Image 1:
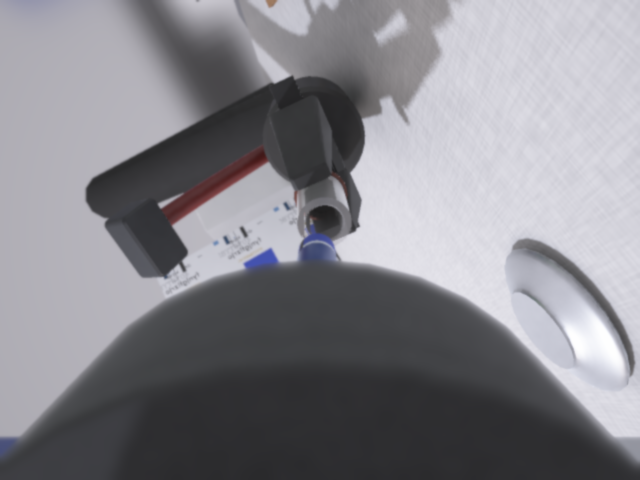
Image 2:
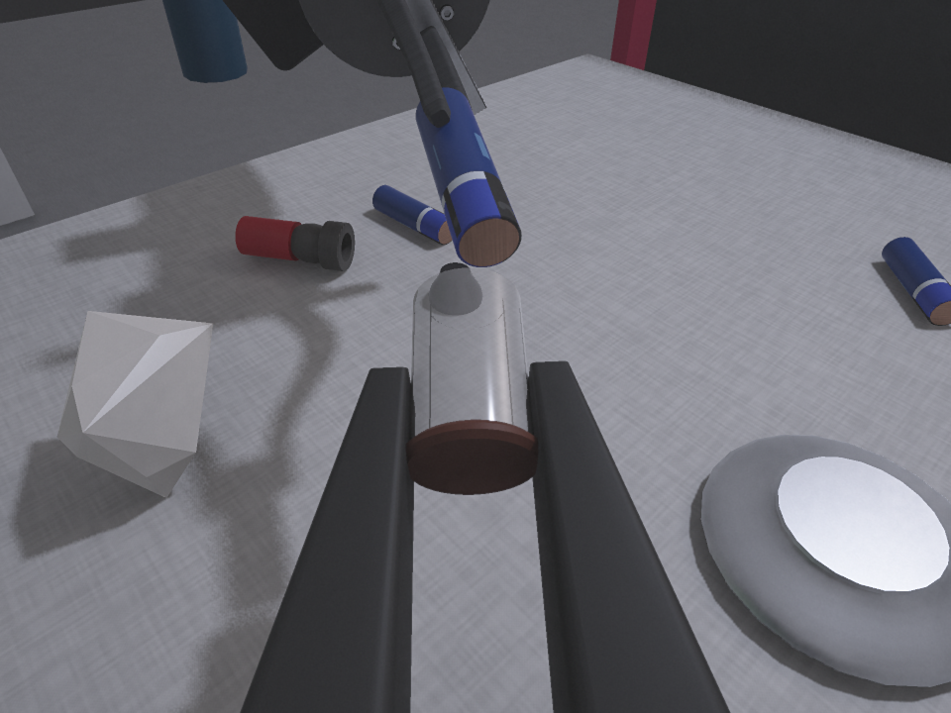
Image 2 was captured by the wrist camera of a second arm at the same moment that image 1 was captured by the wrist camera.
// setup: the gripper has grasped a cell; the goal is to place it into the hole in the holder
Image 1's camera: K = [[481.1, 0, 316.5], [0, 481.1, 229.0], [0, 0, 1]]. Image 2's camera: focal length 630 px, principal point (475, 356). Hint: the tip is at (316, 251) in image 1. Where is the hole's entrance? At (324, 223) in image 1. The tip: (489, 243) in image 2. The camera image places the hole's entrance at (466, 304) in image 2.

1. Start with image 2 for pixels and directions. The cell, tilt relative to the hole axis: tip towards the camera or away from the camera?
towards
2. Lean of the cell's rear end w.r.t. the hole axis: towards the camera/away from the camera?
away
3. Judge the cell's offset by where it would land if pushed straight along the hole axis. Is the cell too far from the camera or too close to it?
Too close to the camera, by 5.9 mm.
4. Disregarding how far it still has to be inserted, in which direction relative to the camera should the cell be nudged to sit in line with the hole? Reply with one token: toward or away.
away
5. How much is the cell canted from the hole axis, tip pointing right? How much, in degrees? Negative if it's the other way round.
11
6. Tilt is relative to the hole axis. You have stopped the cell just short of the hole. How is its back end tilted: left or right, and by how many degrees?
Left, 11°
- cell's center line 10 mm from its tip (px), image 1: (316, 258)
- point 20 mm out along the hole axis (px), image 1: (327, 243)
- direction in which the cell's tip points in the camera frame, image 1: [0.00, -0.20, 0.98]
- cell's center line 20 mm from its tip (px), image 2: (468, 185)
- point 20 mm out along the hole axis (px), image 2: (464, 235)
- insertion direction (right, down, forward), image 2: [0.04, 0.82, -0.57]
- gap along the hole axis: 11.2 mm
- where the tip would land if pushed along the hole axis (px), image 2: (492, 284)
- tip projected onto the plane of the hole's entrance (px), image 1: (315, 239)
